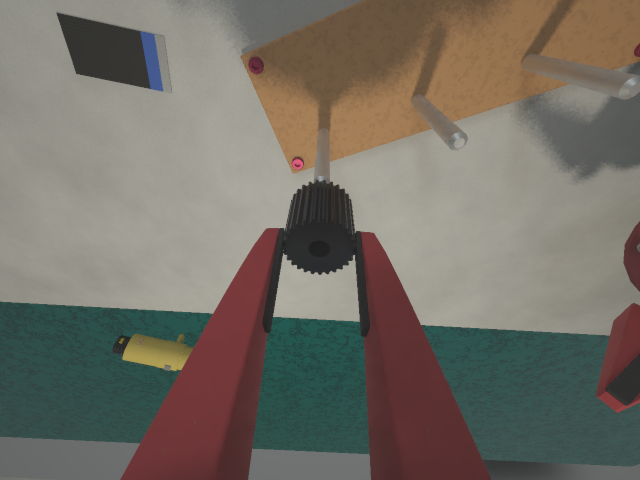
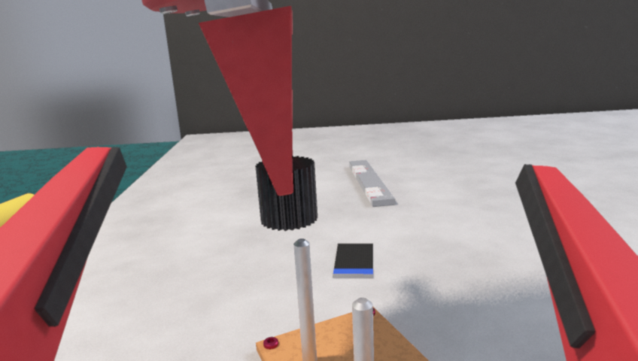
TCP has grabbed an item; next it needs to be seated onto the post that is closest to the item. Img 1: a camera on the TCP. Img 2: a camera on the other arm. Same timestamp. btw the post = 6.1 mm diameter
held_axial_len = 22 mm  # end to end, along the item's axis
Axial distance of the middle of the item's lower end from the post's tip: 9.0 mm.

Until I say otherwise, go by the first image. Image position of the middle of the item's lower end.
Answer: [321, 207]
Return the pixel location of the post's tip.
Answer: [321, 185]
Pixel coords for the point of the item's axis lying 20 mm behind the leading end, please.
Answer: [319, 245]
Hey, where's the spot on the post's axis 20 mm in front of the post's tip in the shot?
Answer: [320, 216]
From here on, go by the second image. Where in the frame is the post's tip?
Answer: [301, 240]
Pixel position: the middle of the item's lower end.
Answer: [289, 219]
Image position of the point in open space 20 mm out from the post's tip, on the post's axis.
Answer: [297, 190]
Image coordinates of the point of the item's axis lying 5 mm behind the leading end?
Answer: [288, 206]
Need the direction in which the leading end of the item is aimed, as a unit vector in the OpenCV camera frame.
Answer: [0.05, 0.95, 0.29]
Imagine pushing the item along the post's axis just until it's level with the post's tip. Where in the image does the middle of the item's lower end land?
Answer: [291, 241]
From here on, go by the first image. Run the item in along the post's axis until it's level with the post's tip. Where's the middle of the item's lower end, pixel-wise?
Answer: [321, 194]
